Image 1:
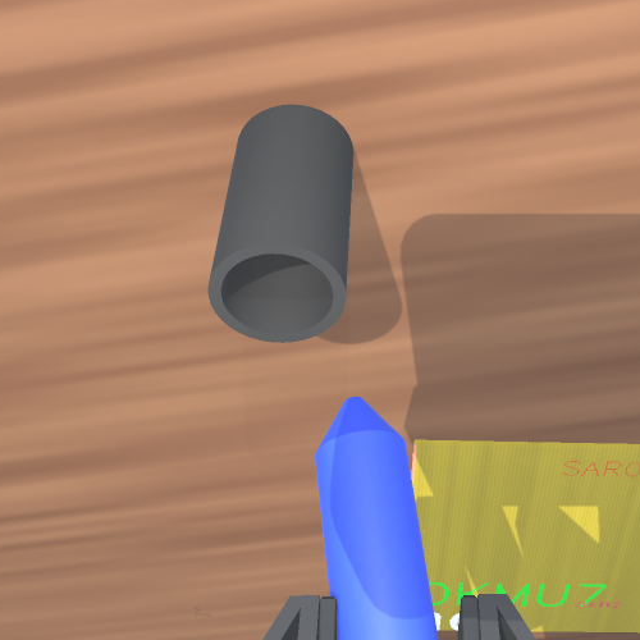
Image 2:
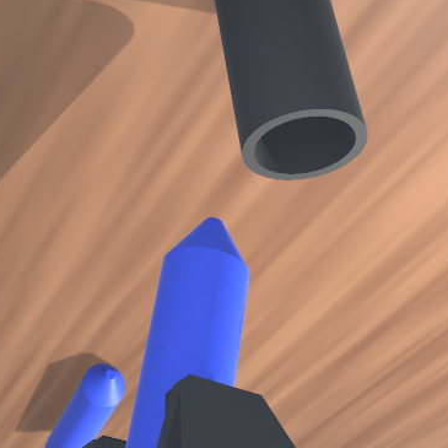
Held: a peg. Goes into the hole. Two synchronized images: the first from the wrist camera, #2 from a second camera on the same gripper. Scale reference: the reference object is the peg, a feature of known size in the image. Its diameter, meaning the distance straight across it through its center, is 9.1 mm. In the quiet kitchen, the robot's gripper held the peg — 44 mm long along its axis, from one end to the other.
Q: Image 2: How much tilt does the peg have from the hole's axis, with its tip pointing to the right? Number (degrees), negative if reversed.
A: 16

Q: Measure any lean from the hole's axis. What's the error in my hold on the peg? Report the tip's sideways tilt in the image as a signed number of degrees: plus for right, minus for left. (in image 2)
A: 16°

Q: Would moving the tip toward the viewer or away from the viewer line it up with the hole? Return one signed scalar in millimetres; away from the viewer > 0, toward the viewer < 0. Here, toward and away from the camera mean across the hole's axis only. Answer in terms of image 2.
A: -0.3

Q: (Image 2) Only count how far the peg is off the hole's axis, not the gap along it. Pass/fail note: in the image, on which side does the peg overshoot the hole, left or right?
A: Left

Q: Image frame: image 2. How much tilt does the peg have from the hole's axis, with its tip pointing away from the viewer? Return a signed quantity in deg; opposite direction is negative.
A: 3

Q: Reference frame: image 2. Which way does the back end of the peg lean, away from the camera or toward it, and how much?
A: Toward the camera, 3 degrees.

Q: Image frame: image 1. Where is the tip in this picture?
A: [353, 401]

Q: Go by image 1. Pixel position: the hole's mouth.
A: [277, 295]

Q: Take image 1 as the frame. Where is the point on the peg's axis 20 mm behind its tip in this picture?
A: [381, 600]

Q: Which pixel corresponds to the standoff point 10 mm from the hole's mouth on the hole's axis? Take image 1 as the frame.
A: [267, 369]

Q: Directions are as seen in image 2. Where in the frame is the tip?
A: [213, 222]

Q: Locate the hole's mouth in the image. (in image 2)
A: [304, 146]

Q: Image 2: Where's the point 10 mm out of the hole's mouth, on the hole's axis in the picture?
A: [323, 226]

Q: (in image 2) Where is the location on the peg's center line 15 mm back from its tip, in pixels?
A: [191, 357]

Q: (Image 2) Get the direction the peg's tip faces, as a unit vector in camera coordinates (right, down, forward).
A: [0.17, -0.73, 0.67]

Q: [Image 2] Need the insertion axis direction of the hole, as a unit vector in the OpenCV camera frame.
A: [-0.11, -0.74, 0.67]

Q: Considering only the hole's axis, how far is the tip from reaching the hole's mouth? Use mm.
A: 7.1 mm

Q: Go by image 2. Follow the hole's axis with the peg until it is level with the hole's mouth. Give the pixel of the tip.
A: [205, 165]

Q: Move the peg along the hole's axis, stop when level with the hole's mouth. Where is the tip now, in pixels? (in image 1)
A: [355, 349]

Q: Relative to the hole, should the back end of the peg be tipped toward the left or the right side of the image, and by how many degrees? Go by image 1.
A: Toward the left side, 10 degrees

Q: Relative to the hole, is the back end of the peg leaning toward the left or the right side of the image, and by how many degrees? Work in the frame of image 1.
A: Toward the right side, 10 degrees
